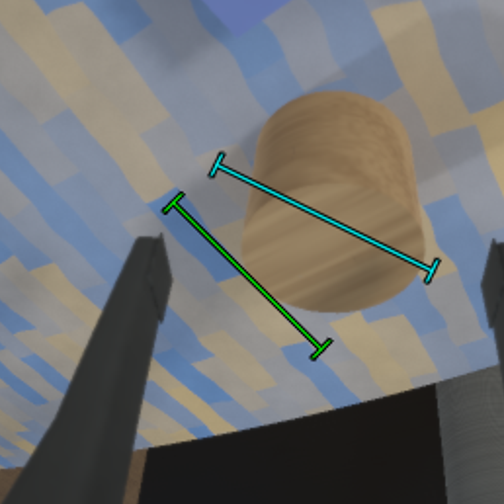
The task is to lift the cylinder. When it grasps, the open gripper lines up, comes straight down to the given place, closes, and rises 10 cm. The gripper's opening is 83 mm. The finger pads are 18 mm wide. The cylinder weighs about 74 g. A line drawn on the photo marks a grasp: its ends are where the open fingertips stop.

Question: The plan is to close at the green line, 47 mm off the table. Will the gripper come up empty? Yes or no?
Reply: Yes
